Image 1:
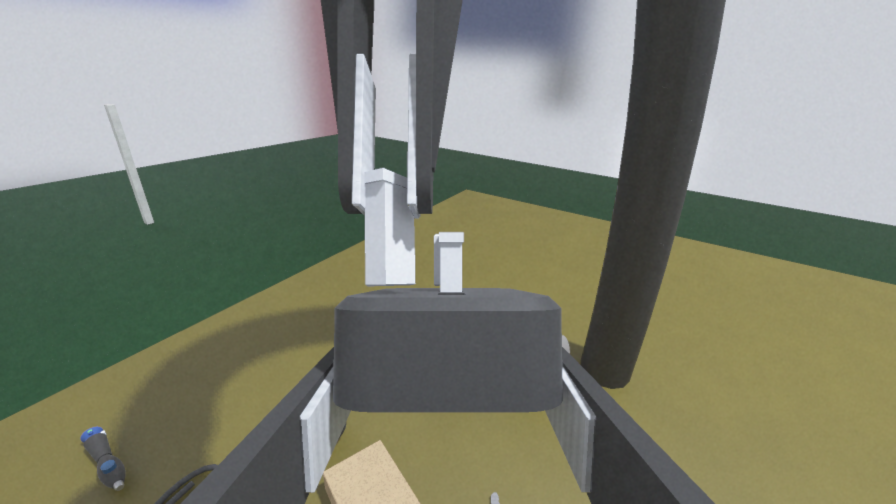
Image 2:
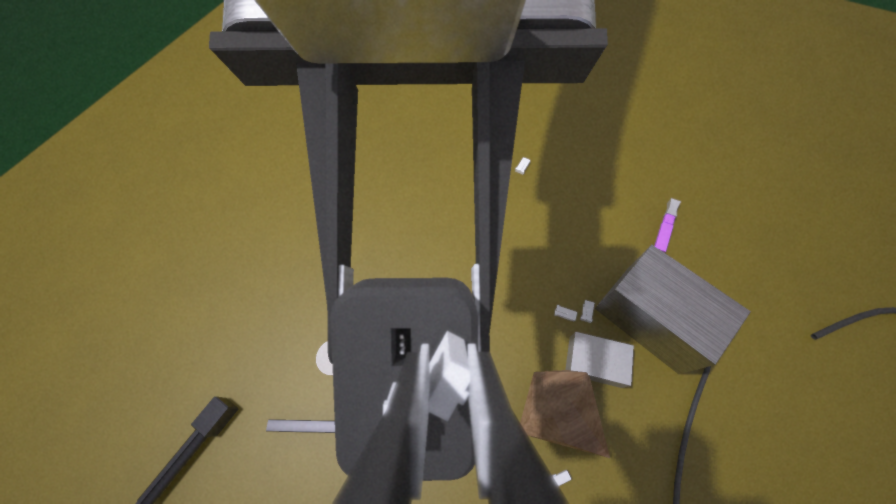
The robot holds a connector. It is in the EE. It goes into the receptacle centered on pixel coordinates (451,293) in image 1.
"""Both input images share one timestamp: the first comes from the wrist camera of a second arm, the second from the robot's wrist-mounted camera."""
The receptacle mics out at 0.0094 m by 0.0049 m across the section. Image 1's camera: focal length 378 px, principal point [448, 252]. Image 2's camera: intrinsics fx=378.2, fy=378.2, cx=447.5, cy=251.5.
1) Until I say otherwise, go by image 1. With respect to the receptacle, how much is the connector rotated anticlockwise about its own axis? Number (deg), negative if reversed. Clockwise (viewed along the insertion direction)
-29
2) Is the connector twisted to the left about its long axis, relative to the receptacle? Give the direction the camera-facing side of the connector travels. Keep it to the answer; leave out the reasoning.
Yes
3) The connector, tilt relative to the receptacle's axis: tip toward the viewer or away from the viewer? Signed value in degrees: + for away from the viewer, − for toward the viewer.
-1
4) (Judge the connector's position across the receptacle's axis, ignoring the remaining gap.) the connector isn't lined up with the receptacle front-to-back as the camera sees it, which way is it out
back, away from the camera
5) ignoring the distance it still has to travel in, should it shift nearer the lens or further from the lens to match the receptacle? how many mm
nearer the lens, 1.4 mm
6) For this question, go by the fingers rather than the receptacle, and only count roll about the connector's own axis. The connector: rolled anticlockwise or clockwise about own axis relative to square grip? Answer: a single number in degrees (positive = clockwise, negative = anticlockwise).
29
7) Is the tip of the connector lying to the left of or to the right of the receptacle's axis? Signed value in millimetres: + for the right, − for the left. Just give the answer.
-11.0
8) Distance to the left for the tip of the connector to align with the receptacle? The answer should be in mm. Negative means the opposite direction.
-11.0
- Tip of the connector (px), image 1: [391, 285]
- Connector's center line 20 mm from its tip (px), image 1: [390, 178]
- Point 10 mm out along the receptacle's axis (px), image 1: [451, 239]
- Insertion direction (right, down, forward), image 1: [0.00, 1.00, -0.06]
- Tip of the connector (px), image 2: [446, 351]
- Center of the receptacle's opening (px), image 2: [401, 347]
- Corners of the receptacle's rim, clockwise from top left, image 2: [390, 328], [411, 327], [411, 365], [391, 365]
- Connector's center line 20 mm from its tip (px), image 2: [449, 390]
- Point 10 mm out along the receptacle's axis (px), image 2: [395, 362]
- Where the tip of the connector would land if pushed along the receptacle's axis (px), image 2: [446, 348]
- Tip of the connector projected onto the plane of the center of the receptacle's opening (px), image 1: [391, 293]
